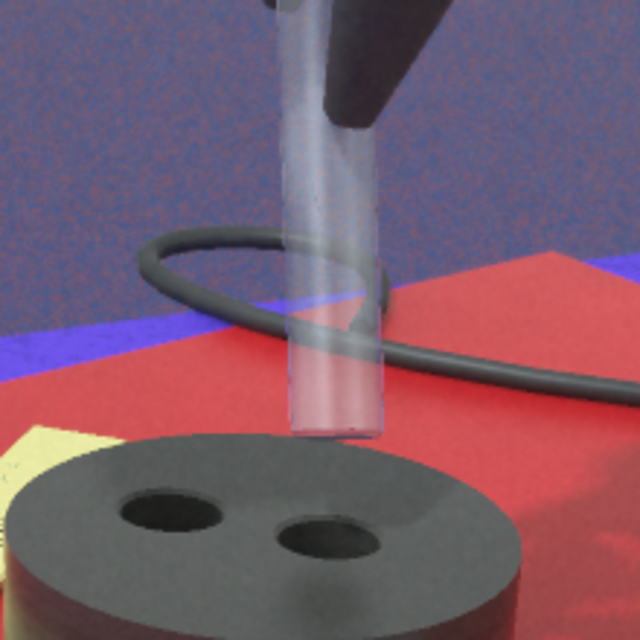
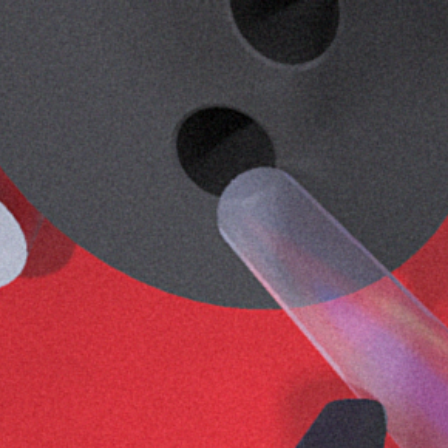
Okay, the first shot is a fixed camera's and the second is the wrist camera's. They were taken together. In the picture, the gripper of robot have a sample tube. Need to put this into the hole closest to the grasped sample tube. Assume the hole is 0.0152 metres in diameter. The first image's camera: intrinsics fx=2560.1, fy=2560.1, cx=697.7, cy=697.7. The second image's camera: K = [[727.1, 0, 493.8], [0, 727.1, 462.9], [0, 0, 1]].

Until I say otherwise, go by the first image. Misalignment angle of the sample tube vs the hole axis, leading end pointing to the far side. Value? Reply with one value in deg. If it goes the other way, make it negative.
-25
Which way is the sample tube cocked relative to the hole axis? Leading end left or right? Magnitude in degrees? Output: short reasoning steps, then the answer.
Leading end at (337, 437)
50 mm back along its center line: (326, 100)
If it were straight, that would be at (357, 107)
The difference has a component of 32.3 px left
At about 6.98 px/mm, that's 32.3 / 6.98 = 4.6 mm
Its rear end leans asin(4.6 / 50) = 5° that way, so its leading end points right
So: 5° right
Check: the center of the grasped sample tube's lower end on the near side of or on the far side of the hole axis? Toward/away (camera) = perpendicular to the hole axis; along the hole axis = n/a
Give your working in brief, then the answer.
The first image: leading end at (337, 437), hole at (329, 536)
The second image: leading end at (259, 209), hole at (226, 157)
Let g be the gap along the axis, d the offset away from the first image's camera, and s the offset to the right in the first image
s ≈ 0.4 mm
In the first image it looks 14.8 mm out along the axis: 0.91 g + 0.41 d = 14.8
In the second image it looks 5.4 mm across the axis (right is positive): 1.0 d + 0.02 s = 5.4
Solving: g = 13.8 mm, d = 5.4 mm
So: far side
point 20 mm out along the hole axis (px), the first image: (336, 412)
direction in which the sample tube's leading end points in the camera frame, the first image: [0.03, 1.00, 0.05]
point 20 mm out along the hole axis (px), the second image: (219, 220)
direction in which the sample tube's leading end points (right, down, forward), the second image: [-0.59, -0.64, 0.50]
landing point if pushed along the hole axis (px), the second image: (261, 167)
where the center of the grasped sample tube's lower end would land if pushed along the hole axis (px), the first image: (332, 522)
